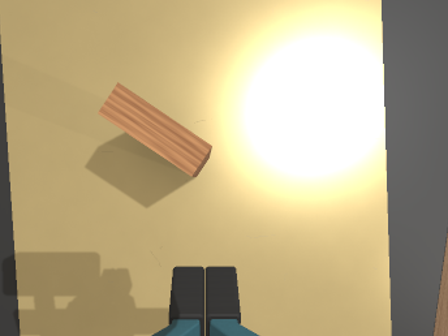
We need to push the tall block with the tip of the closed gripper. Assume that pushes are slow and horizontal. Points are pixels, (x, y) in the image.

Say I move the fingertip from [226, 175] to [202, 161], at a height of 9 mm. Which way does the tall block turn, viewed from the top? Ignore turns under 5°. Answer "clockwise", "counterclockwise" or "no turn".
no turn
